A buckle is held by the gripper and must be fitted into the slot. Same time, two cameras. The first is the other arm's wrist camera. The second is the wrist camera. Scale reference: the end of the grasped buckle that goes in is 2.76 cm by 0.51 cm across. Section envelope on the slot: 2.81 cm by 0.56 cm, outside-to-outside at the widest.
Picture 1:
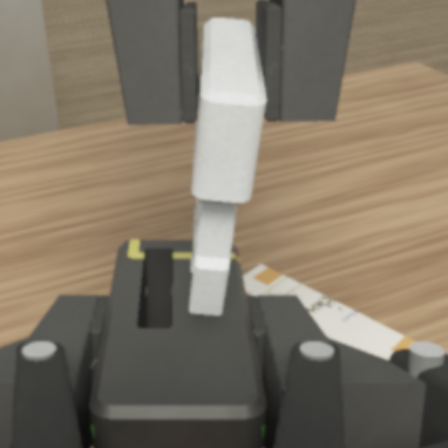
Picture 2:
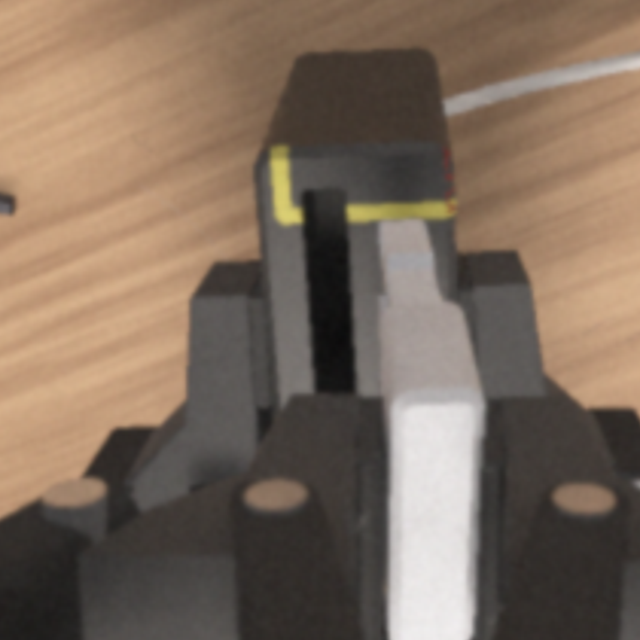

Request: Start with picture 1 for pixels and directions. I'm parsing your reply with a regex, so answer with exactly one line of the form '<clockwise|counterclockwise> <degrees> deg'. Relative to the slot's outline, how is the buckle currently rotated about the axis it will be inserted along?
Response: clockwise 2.4 deg
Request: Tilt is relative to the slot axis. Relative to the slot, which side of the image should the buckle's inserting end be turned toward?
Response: Right
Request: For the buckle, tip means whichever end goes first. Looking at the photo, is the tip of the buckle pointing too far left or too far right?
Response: It's pointing too far left.
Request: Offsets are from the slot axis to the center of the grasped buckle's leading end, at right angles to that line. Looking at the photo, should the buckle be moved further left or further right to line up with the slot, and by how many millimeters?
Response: Further left, 8.6 mm
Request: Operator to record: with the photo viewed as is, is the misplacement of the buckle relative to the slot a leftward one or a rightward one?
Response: Rightward
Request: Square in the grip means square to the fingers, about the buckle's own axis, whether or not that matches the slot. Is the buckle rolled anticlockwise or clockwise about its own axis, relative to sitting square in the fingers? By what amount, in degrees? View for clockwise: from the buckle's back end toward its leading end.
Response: Clockwise, 0.7°
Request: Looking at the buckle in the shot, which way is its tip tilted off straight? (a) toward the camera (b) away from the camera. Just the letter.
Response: b
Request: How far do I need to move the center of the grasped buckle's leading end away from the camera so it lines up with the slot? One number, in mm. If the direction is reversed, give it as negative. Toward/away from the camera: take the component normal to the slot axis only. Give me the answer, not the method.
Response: 0.5
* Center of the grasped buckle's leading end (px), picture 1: (206, 265)
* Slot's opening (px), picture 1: (156, 283)
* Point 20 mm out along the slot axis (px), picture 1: (155, 177)
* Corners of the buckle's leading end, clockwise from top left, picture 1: (193, 223), (220, 226), (221, 315), (189, 312)
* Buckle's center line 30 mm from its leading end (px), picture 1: (225, 105)
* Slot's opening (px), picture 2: (329, 298)
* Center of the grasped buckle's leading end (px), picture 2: (400, 312)
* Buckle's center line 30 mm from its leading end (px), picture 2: (426, 476)
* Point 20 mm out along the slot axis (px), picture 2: (320, 369)
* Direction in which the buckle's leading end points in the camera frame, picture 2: [-0.10, -0.49, 0.87]
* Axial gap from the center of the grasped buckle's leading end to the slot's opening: 3.9 mm
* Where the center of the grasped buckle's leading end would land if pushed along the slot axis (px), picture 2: (400, 299)
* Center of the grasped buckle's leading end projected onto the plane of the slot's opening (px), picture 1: (206, 285)
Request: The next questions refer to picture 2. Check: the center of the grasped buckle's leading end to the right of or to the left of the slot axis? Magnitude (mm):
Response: Right, 8.6 mm
